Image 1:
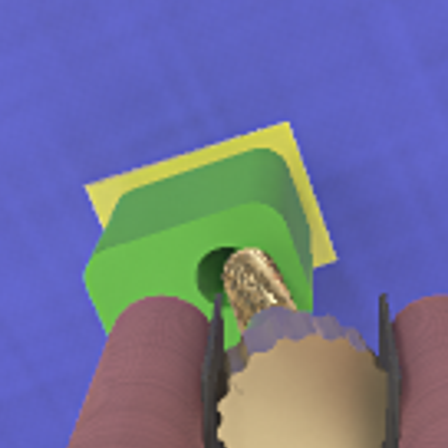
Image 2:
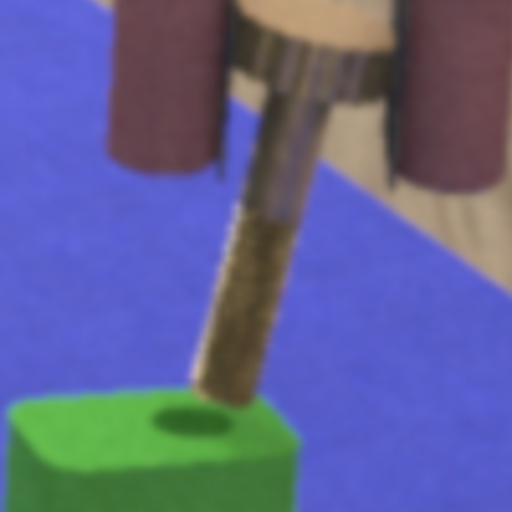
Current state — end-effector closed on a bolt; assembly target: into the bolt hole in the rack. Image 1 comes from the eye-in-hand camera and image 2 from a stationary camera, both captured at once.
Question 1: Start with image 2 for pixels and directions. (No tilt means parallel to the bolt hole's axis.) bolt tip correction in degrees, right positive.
10
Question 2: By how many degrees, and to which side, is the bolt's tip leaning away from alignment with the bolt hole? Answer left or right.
10 degrees, left
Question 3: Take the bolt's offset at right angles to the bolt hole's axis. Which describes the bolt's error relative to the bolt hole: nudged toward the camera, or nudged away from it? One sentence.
It's nudged away from the camera.
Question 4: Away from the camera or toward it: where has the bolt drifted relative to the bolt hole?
Away from it
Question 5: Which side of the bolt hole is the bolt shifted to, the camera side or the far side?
The far side, 1.9 mm.
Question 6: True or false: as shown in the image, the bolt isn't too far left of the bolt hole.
True
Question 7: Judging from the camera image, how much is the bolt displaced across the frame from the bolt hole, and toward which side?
3.2 mm toward the right
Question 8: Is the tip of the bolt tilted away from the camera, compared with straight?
No
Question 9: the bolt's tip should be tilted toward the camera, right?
no
